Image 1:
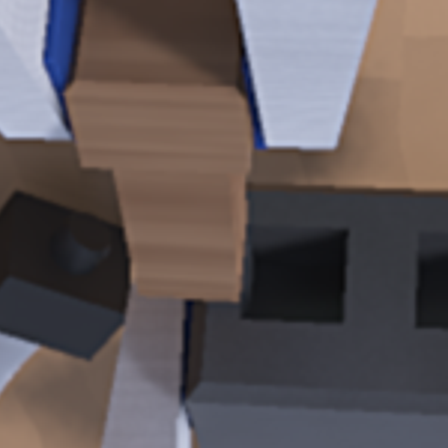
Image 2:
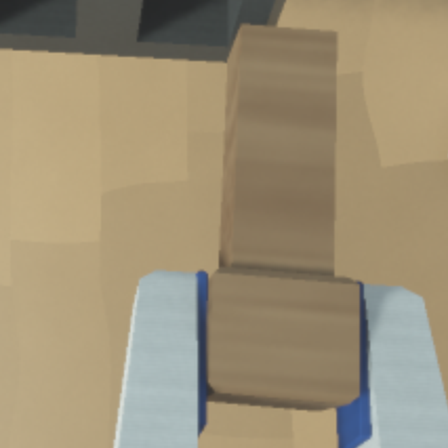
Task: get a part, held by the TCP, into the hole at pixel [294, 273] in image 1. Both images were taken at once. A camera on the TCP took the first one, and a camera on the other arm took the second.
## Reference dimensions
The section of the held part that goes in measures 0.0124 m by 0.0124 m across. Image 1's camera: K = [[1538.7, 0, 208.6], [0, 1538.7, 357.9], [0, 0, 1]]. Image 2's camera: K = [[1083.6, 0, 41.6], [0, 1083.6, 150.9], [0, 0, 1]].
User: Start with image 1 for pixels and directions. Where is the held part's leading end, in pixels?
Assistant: (193, 254)
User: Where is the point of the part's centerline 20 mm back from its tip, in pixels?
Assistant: (182, 169)
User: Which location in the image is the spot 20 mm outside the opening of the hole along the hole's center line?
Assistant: (290, 208)
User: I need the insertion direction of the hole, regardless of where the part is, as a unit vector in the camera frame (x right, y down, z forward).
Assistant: [0.08, 0.32, 0.94]
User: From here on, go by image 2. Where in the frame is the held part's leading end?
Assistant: (280, 45)
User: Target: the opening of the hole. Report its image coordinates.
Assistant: (187, 21)
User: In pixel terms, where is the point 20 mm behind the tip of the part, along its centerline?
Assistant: (276, 187)
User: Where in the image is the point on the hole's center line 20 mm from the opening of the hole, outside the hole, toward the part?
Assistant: (184, 156)
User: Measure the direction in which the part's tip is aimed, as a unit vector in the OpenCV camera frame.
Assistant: [0.09, -0.96, 0.28]
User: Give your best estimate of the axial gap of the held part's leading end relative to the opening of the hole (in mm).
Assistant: 2.3
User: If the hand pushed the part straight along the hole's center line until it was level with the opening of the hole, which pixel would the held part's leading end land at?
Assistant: (280, 30)
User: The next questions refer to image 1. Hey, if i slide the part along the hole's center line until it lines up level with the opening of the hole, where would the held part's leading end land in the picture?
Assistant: (194, 261)
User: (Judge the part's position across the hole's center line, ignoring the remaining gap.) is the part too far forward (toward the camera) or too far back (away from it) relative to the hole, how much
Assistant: too far back, 3.8 mm
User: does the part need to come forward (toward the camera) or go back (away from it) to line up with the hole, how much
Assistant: forward, 3.8 mm
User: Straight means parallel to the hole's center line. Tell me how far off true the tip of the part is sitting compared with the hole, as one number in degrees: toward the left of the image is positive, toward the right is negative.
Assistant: 2°
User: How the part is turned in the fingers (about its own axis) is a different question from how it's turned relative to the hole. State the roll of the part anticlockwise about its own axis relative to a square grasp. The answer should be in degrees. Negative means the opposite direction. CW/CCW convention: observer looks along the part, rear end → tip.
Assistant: 0
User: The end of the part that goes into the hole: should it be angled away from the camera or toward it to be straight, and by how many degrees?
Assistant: Away from the camera, 6°
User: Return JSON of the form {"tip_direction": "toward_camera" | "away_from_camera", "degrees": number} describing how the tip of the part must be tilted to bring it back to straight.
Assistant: {"tip_direction": "away_from_camera", "degrees": 6}
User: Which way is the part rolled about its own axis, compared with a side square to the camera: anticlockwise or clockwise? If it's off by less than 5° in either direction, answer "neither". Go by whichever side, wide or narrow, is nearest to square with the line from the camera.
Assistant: clockwise
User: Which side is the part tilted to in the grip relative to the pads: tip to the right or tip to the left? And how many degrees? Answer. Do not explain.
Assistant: 1° left
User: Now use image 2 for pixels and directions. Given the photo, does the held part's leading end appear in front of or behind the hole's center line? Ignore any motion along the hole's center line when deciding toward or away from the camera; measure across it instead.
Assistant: behind
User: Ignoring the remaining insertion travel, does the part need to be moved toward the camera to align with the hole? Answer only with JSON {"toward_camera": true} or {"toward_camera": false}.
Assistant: {"toward_camera": true}
